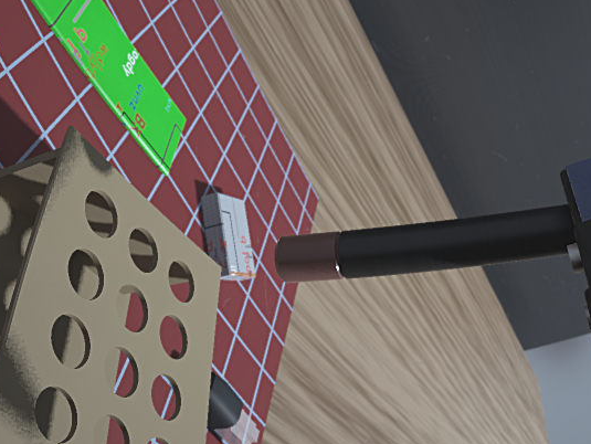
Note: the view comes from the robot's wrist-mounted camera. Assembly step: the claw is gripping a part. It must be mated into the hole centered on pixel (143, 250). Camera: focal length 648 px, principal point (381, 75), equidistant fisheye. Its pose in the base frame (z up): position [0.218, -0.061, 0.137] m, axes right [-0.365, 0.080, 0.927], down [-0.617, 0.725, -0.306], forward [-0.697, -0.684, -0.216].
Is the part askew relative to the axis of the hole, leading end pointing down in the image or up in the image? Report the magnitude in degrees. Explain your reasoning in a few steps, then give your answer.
Leading end at (280, 259)
50 mm back along its center line: (511, 236)
If it were straight, that would be at (503, 201)
The difference has a component of 38.5 px down in the image
At about 4.84 px/mm, that's 38.5 / 4.84 = 8.0 mm
Its rear end leans asin(8.0 / 50) = 9° that way, so its leading end points up in the image
Answer: 9° up

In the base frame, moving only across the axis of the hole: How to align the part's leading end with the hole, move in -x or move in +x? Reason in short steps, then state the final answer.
Move down in the image ≈ -9.5 mm, along [-0.54, 0.84, 0.00]
Move away from the camera ≈ 2.7 mm, along [-0.84, -0.54, 0.00]
x: -9.5 × -0.54 + 2.7 × -0.84 = 2.9 mm
Answer: +x

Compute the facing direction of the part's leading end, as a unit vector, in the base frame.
[0.18, -0.07, -0.98]

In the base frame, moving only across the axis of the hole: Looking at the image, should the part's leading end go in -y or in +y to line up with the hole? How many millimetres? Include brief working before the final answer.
Move down in the image ≈ -9.5 mm, along [-0.54, 0.84, 0.00]
Move away from the camera ≈ 2.7 mm, along [-0.84, -0.54, 0.00]
y: -9.5 × 0.84 + 2.7 × -0.54 = -9.4 mm
Answer: 9.4 mm -y

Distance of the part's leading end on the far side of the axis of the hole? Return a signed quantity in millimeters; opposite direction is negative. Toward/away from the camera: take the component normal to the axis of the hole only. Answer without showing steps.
-2.7

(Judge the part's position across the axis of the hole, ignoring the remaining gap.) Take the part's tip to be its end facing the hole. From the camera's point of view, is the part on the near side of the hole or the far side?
The near side.

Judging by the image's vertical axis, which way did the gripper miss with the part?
Down

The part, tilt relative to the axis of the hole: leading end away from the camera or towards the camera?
towards

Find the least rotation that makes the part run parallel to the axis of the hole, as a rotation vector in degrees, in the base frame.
[4, 10, 0]

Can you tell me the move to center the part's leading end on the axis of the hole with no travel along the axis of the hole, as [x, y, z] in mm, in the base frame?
[2.8, -9.4, 0.0]

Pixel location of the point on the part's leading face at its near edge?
(274, 262)

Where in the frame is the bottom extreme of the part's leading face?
(283, 278)

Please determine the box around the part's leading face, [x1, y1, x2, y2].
[274, 240, 287, 278]

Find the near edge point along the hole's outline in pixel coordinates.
(129, 252)

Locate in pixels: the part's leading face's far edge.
(286, 257)

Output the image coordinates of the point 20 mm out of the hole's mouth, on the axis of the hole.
(208, 234)

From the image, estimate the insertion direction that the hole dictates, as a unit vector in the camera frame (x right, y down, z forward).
[-0.93, 0.31, 0.22]

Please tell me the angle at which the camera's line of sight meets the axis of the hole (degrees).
53

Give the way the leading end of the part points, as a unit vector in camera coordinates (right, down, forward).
[-0.98, 0.14, 0.14]

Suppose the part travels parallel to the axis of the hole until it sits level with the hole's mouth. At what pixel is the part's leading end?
(146, 288)
